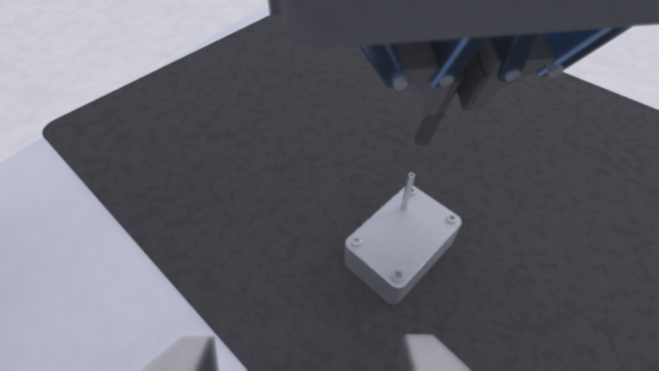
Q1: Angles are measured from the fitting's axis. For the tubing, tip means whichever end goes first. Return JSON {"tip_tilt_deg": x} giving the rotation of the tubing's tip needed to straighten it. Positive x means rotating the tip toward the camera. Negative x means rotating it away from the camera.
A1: {"tip_tilt_deg": 14}
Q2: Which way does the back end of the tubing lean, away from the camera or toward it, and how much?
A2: Toward the camera, 14 degrees.
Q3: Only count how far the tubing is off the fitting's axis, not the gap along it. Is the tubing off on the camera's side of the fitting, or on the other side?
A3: the other side
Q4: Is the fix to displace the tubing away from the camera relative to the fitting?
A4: No
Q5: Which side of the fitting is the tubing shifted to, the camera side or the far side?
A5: The far side, 5.3 mm.
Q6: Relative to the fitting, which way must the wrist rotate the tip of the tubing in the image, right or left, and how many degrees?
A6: Right, 7 degrees
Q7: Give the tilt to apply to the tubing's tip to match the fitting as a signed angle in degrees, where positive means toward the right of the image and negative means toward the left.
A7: +7°
